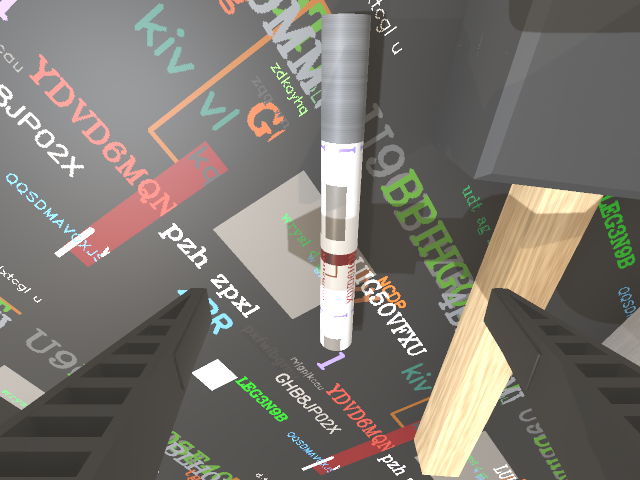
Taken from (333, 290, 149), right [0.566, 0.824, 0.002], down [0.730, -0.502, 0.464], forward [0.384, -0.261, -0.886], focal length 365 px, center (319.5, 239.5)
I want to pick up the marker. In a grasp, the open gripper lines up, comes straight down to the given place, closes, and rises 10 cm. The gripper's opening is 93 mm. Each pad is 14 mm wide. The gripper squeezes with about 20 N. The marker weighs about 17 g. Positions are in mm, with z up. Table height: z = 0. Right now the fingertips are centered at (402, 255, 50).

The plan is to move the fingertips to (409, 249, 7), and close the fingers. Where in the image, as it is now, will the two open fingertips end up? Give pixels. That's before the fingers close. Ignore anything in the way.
(235, 261) and (440, 261)

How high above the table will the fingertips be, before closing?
7 mm

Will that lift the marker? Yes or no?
Yes
